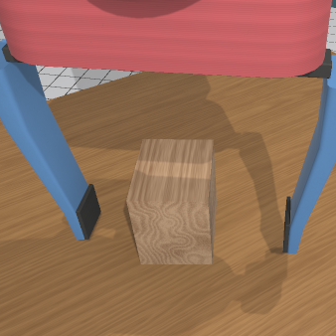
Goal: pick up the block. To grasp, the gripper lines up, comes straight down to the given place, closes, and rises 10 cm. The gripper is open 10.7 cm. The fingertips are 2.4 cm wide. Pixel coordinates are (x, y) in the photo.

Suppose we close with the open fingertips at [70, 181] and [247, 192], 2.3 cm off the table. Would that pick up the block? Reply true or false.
true
